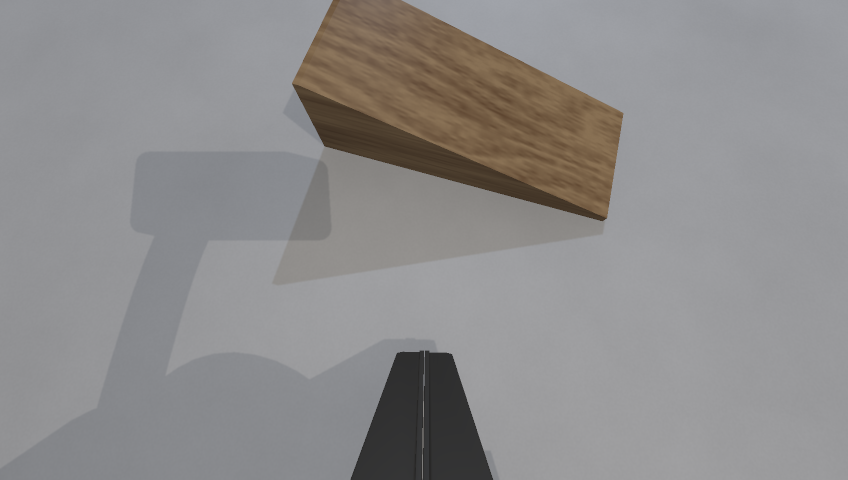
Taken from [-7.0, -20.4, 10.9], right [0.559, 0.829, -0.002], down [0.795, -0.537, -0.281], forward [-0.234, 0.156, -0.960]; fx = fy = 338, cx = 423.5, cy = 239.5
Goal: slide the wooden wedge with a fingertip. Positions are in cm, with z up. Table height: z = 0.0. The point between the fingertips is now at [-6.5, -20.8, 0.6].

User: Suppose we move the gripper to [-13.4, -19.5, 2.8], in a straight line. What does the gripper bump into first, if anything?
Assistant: Nothing

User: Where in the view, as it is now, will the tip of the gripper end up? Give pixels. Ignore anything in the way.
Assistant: [324, 120]
